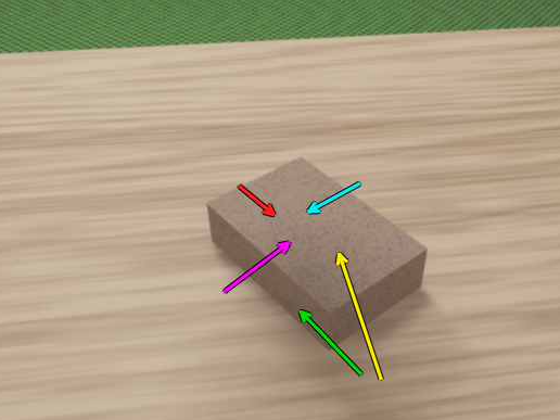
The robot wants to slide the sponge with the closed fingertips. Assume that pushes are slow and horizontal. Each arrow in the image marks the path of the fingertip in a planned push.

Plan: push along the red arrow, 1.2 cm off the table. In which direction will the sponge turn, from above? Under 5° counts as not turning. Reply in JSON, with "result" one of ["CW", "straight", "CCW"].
{"result": "straight"}
